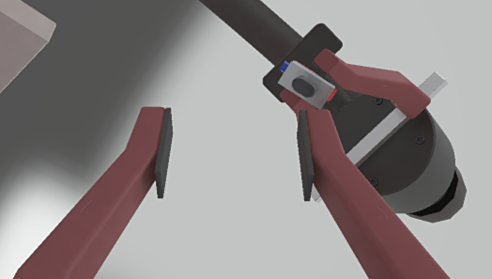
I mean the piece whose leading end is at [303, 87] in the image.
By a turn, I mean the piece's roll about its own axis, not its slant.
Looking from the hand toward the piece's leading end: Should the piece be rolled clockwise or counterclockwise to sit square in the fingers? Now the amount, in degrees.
counterclockwise, 12°
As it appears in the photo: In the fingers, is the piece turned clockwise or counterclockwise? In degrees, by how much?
counterclockwise, 12°
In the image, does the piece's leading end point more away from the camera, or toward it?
toward
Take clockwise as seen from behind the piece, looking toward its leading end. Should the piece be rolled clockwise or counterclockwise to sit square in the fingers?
counterclockwise
